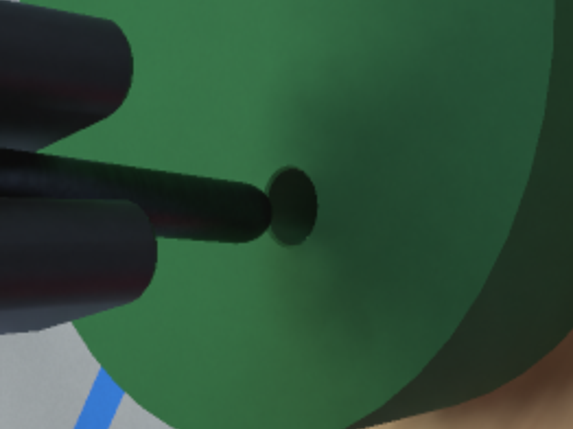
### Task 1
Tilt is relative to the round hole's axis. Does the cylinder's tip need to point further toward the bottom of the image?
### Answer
No
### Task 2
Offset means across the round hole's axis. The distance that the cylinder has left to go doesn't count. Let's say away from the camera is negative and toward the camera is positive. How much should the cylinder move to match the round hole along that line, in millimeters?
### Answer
+2.0 mm
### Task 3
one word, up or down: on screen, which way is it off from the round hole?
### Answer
down
